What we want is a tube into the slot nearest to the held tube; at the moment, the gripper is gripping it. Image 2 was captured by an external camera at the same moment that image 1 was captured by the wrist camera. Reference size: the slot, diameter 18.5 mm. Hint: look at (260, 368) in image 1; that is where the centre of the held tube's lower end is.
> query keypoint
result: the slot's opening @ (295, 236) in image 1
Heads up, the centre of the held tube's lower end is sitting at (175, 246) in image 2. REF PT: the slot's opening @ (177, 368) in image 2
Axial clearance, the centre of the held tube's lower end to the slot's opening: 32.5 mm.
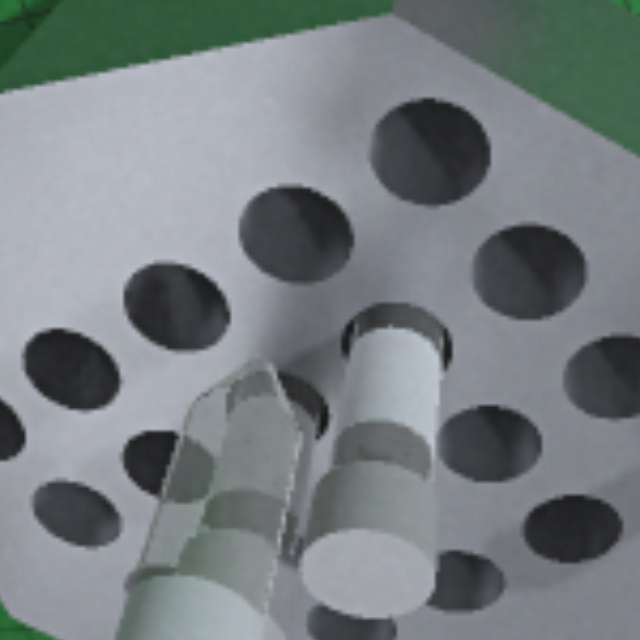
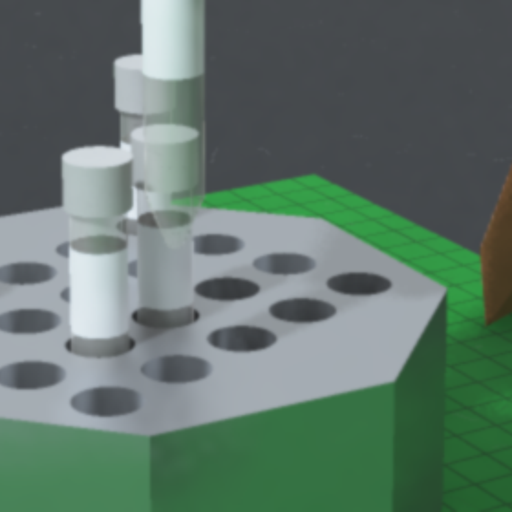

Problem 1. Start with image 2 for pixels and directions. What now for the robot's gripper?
It's lined up and straight, so push it straight in.
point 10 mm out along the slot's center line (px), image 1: (285, 271)
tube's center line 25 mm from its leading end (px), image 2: (174, 151)
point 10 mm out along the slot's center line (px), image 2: (176, 331)
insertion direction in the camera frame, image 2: [0.00, 0.97, 0.22]
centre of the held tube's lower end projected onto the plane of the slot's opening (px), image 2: (176, 367)
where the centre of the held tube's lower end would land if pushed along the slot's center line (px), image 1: (295, 241)
